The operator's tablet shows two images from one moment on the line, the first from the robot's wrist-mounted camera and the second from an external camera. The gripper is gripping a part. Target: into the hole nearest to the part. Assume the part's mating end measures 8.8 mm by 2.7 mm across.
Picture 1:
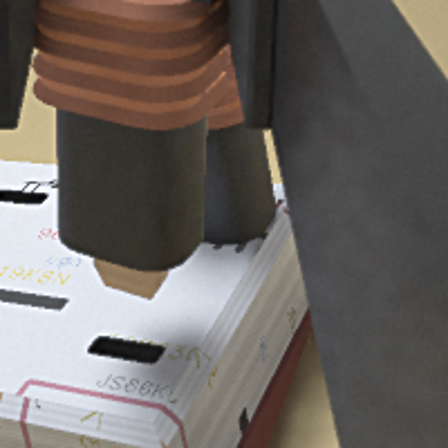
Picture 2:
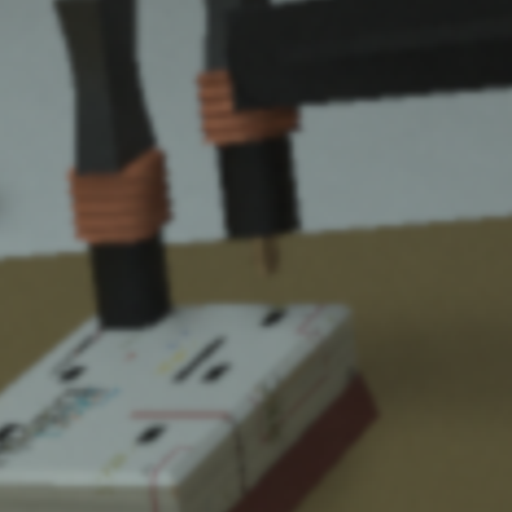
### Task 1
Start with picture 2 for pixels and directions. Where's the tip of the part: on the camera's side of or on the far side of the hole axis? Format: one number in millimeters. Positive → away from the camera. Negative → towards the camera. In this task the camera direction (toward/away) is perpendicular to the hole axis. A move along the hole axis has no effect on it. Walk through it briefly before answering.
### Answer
Picture 2: tip at x=268, y=274, hole at x=274, y=317
Picture 1: tip at x=130, y=288, hole at x=125, y=349
Let g be the gap along the axis, d the offset away from picture 2's camera, and s the offset to the right in picture 2
s ≈ -0.3 mm
In picture 2 it looks 8.3 mm out along the axis: 0.96 g + 0.28 d = 8.3
In picture 1 it looks 2.1 mm across the axis (right is positive): 0.96 d - 0.26 s = 2.1
Solving: g = 8.0 mm, d = 2.1 mm
Final answer: 2.1

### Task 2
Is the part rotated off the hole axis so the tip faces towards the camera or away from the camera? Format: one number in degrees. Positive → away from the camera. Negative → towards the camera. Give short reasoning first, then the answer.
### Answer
If it were straight, the part would be seen about 75° from end-on
It's seen about 86° from end-on
Its back end leans 86 - 75 = 11° away from the camera, so its tip points towards the camera
Final answer: -11

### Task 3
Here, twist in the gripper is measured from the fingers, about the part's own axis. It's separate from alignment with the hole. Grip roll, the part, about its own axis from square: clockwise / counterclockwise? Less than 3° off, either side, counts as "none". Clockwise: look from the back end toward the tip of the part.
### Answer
clockwise
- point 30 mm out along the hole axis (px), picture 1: x=74, y=122
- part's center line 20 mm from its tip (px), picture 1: x=131, y=133
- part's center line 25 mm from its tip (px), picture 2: x=253, y=141
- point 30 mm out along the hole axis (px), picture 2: x=257, y=163
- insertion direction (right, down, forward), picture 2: [0.15, 0.94, 0.32]
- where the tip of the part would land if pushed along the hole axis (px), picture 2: x=272, y=315
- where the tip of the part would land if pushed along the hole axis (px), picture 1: x=143, y=346
